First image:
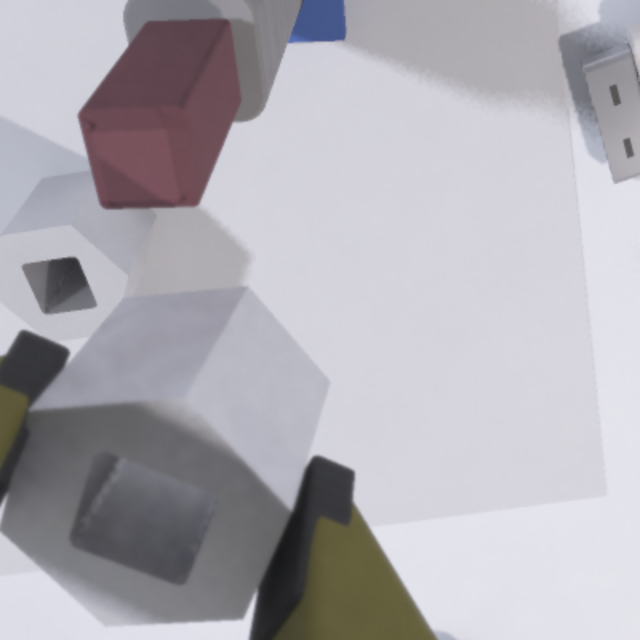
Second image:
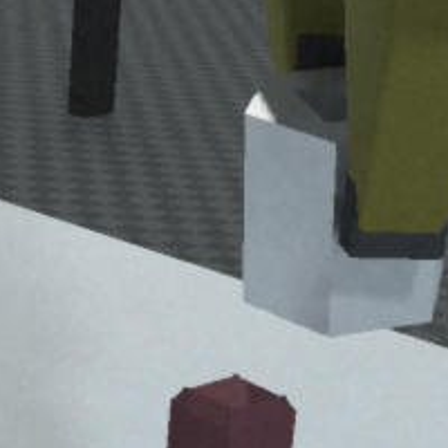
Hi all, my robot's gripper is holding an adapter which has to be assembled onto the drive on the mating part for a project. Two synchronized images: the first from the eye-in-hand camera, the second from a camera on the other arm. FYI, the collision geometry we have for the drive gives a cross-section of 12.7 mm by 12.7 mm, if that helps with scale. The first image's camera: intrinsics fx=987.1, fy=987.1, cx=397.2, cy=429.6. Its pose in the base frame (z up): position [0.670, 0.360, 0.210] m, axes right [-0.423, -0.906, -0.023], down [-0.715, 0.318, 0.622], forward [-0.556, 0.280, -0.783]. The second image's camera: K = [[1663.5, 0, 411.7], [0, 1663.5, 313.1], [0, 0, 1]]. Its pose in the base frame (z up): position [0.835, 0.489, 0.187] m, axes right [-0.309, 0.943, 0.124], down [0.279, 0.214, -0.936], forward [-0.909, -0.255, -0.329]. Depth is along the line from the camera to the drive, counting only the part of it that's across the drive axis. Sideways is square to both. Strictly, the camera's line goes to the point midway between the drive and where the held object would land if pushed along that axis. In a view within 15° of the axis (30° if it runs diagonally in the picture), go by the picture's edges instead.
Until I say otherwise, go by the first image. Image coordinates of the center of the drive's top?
(136, 166)

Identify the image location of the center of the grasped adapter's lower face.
(210, 390)

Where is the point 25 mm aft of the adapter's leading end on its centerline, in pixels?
(154, 497)

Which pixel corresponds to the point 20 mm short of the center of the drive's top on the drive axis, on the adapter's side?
(92, 246)

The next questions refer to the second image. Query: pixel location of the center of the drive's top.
(235, 391)

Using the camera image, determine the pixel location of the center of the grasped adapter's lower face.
(344, 288)

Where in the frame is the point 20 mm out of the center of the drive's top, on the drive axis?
(248, 252)

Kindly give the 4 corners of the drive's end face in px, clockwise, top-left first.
(180, 387), (236, 371), (289, 396), (233, 413)

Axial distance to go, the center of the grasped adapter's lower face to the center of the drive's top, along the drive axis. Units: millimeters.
8.4 mm

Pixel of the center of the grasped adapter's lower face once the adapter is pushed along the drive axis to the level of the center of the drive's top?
(338, 340)

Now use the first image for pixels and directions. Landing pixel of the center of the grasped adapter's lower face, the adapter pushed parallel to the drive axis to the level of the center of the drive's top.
(221, 353)

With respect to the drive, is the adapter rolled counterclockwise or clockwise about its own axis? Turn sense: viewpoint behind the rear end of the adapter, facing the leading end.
Clockwise

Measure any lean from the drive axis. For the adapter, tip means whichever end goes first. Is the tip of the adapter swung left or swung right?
It's swung right.

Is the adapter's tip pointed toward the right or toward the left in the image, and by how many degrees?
Toward the right, 7°

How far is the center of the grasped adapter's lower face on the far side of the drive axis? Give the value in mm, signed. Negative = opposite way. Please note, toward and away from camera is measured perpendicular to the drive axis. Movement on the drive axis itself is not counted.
20.9

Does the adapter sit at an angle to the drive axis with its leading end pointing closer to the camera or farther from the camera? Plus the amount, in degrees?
Farther, 6 degrees

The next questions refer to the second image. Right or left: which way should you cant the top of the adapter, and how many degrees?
Right, 4 degrees

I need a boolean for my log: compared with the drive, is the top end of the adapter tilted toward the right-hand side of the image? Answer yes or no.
no
